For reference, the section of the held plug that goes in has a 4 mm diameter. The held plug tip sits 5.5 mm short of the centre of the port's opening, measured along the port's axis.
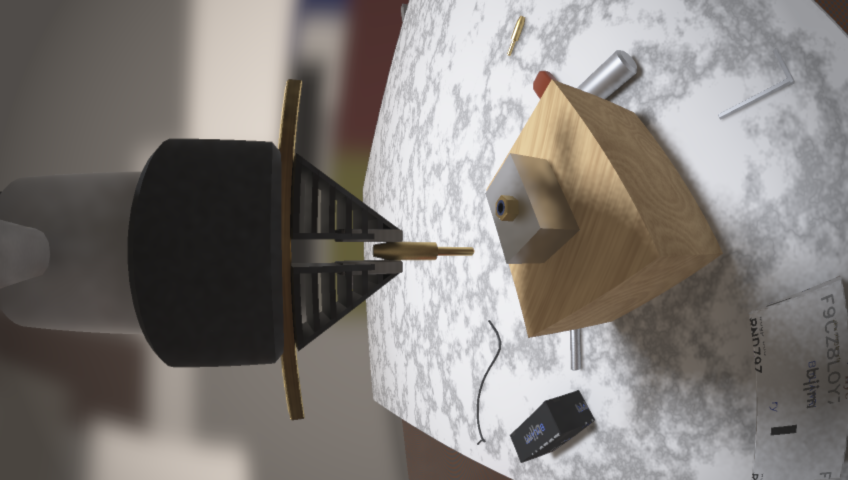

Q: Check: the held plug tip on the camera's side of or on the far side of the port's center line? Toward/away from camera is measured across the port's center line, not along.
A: far side

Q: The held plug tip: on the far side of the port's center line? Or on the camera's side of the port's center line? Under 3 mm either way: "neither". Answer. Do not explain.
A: far side

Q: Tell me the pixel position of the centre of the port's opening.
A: [500, 207]

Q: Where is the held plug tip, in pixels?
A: [473, 251]

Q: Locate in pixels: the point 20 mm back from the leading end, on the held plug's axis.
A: [430, 251]

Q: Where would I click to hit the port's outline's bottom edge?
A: [500, 213]

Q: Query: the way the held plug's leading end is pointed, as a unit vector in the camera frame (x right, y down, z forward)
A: [0.96, 0.02, 0.29]

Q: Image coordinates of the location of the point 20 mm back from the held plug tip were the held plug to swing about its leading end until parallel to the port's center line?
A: [430, 251]

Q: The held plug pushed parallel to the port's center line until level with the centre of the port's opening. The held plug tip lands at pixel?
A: [483, 251]
